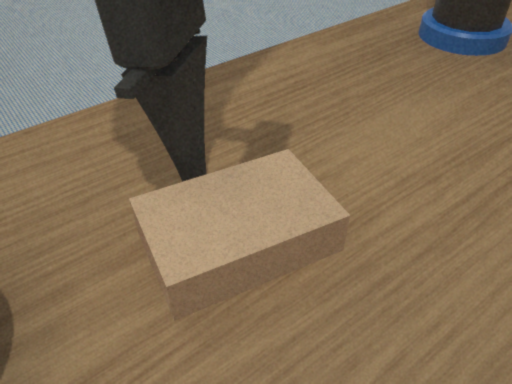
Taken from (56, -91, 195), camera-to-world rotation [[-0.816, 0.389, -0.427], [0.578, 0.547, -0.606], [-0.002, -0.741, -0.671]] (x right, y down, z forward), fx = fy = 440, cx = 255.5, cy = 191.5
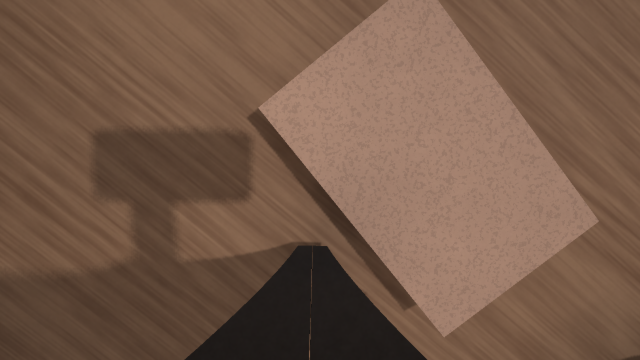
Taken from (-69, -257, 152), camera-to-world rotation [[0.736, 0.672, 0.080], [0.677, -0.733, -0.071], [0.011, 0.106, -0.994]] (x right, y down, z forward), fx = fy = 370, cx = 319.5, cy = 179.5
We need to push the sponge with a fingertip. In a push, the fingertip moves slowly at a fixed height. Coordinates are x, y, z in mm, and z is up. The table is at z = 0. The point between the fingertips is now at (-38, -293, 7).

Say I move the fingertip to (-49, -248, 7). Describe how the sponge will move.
It slides, and turns clockwise by about 20° (seen from above).
